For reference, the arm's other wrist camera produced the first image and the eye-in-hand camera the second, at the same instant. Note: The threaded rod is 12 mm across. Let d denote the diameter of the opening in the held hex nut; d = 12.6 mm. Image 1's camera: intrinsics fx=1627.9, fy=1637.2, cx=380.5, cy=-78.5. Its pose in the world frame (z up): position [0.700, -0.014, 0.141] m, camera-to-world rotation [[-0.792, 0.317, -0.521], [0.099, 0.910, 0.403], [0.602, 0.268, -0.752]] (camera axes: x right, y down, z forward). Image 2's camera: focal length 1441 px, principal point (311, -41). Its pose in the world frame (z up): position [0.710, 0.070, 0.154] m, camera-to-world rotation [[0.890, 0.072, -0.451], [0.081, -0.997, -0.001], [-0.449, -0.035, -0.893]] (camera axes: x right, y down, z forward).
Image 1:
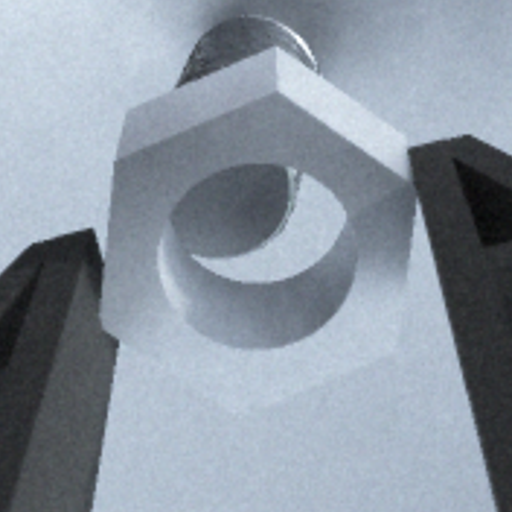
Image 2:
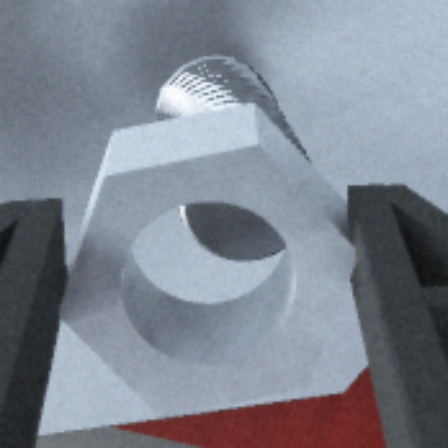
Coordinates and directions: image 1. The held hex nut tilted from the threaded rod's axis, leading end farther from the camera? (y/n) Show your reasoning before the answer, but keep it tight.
Leading end at (258, 197)
10 mm back along its center line: (258, 256)
If it were straight, that would be at (241, 261)
The difference has a component of 9.0 px closer to the camera
At about 14.51 px/mm, that's 9.0 / 14.51 = 0.6 mm
Its back end leans asin(0.6 / 10) = 3° that way, so its leading end points farther from the camera
=> Yes
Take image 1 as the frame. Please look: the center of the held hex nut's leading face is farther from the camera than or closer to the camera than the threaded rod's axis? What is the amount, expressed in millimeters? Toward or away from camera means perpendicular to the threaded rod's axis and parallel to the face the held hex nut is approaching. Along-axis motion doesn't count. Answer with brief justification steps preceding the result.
Image 1: leading end at (258, 197), threaded rod at (215, 187)
Image 2: leading end at (208, 229), threaded rod at (248, 197)
Let g be the gap along the axis, d the offset away from image 1's camera, and s the offset to the right in image 1
s ≈ 3.1 mm
In image 1 it looks -0.3 mm out along the axis: 0.41 g + 0.91 d - 0.03 s = -0.3
In image 2 it looks 1.1 mm out along the axis: 0.38 g - 0.6 d - 0.7 s = 1.1
Solving: g = 4.8 mm, d = -2.4 mm
=> Closer, 2.4 mm
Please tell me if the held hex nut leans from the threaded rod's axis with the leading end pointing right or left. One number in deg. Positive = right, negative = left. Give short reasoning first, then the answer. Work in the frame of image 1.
Leading end at (258, 197)
10 mm back along its center line: (258, 256)
If it were straight, that would be at (241, 261)
The difference has a component of 15.0 px right
At about 15.71 px/mm, that's 15.0 / 15.71 = 1.0 mm
Its back end leans asin(1.0 / 10) = 6° that way, so its leading end points left
=> -6
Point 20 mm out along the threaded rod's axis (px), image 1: (170, 317)
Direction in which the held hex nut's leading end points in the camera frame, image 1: [-0.07, -0.21, 0.98]
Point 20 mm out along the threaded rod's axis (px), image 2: (289, 300)
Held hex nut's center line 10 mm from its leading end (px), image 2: (208, 282)
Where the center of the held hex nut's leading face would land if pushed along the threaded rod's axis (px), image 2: (201, 206)
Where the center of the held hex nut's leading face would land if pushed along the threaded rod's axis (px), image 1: (266, 171)
